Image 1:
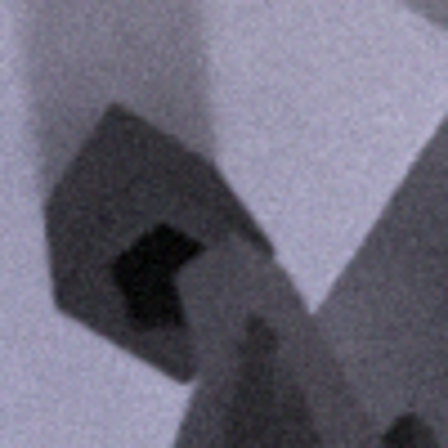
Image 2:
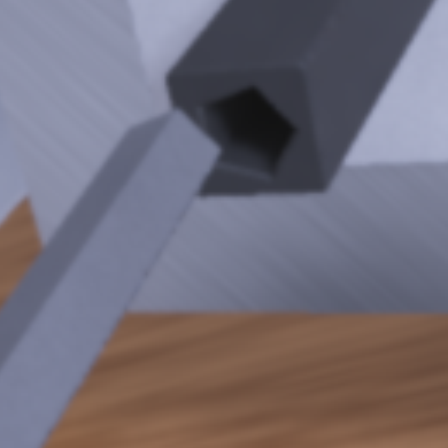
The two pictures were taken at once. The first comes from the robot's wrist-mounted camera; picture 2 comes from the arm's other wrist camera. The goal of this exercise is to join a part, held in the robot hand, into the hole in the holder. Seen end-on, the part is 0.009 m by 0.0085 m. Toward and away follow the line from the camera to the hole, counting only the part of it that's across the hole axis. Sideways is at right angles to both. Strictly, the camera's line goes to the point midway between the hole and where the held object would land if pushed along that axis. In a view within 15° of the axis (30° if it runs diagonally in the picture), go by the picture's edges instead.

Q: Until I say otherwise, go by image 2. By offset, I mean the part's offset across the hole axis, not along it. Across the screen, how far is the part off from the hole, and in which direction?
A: 4.6 mm to the left
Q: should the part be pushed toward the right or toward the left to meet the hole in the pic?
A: toward the right
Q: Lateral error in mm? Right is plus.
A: -4.6 mm
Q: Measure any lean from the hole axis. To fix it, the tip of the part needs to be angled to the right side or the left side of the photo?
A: It needs to be angled to the right side.
